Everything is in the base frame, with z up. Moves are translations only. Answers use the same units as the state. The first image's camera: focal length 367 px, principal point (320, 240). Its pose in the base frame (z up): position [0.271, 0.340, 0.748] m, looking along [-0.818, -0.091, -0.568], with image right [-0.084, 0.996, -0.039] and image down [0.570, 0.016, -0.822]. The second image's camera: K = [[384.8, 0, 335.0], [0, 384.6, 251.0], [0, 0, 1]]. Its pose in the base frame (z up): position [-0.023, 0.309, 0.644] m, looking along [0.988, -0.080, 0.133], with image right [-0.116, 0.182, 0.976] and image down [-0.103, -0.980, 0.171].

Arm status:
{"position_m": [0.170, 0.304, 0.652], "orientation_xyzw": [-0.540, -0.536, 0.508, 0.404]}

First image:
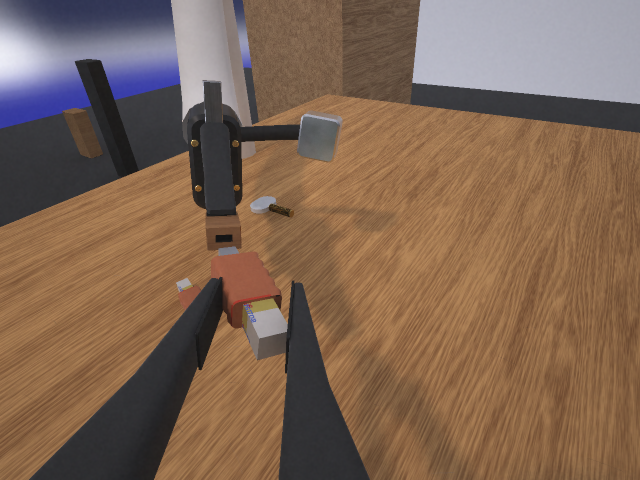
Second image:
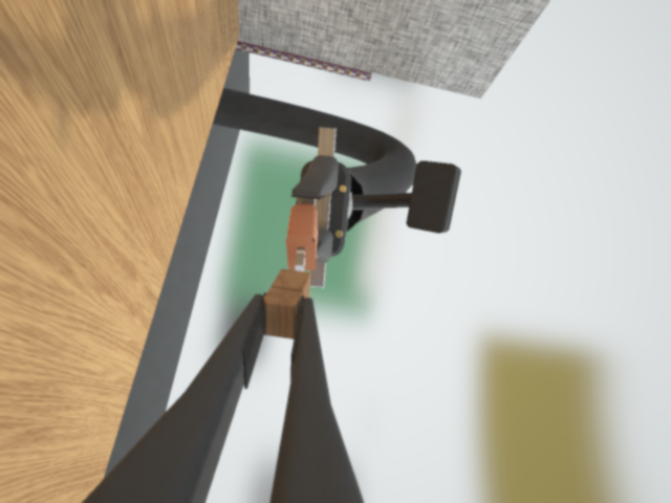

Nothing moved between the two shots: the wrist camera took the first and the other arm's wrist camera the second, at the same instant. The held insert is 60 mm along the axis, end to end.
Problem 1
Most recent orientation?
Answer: [-0.540, -0.536, 0.508, 0.404]
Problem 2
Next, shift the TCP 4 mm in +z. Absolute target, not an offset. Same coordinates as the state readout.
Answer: [0.170, 0.304, 0.656]
